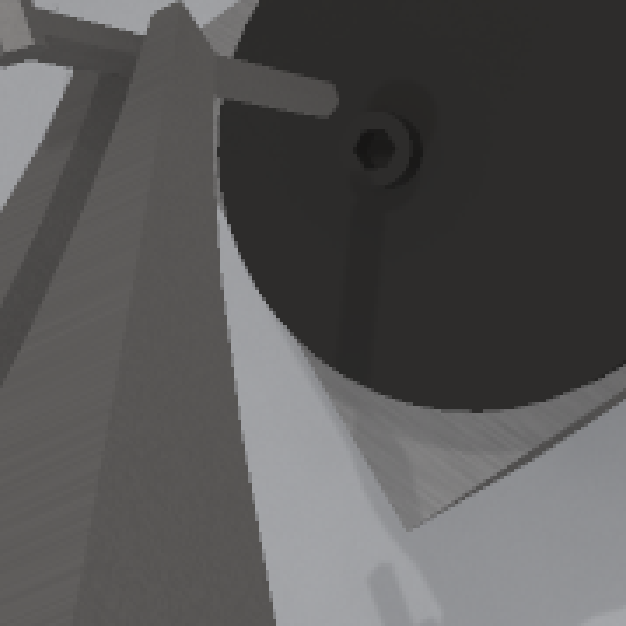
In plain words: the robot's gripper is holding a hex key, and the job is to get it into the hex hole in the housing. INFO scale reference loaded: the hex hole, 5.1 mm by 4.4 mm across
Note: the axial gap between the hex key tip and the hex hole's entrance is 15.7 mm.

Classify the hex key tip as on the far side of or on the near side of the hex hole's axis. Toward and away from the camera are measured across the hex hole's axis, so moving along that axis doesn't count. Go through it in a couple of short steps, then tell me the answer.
Tip at (322, 99), hex hole at (374, 149)
Gap along the axis ≈ 15.7 mm
Pushed straight in, it lands at (366, 109)
Its miss has a component of 15.9 px to the far side
Scale that way ≈ 8.36 px/mm
Offset = 15.9 / 8.36 = 1.9 mm
So: far side
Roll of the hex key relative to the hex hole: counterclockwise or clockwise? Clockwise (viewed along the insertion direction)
clockwise
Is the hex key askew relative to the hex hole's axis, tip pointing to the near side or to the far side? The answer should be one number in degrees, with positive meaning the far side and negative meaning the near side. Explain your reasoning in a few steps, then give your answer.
If it were straight, the hex key would be seen about 19° from end-on
It's seen about 19° from end-on
Its back end leans 19 - 19 = 0°
So: 0
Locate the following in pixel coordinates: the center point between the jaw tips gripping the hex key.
(152, 40)
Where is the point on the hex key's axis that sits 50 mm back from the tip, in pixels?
(122, 54)
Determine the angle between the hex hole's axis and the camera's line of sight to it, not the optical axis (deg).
17°
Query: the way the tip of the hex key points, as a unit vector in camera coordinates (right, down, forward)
[0.28, 0.18, 0.94]
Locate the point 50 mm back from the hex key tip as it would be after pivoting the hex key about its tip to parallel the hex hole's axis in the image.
(122, 54)
